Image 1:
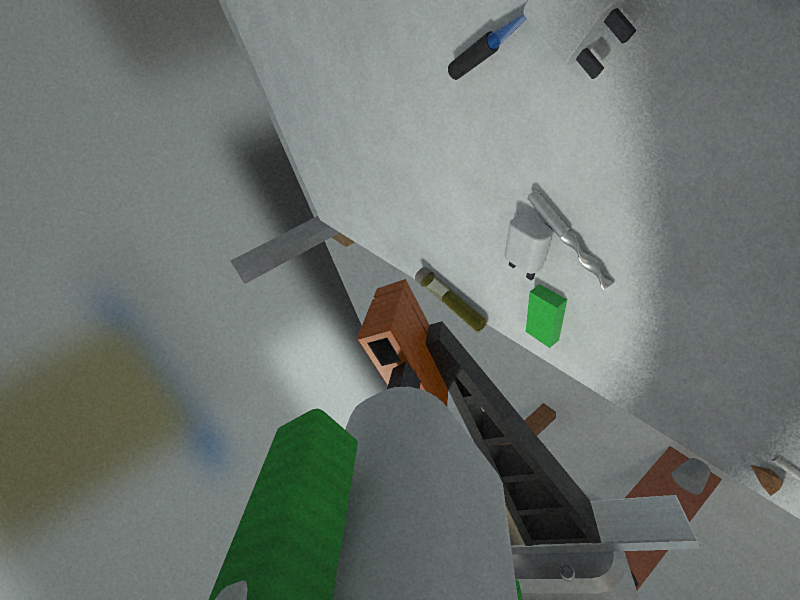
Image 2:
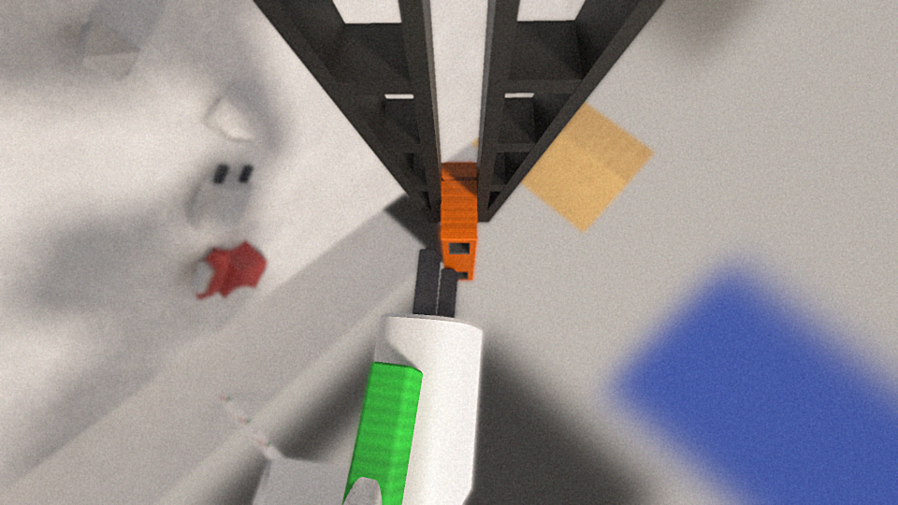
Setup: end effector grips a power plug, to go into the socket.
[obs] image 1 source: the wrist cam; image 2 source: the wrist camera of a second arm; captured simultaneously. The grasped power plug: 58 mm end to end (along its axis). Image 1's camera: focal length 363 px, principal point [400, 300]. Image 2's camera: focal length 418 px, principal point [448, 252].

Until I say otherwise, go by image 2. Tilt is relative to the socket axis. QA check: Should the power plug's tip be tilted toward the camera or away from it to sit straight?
The tip should be tilted 8° away from the camera.
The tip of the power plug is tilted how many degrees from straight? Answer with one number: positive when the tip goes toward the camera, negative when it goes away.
+8°
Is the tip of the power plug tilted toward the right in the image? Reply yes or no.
yes
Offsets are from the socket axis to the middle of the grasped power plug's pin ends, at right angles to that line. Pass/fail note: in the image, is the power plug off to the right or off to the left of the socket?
Off to the left
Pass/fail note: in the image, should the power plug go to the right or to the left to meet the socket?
To the right
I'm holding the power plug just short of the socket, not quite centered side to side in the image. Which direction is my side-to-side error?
Leftward.
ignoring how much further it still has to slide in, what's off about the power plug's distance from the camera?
it's too close
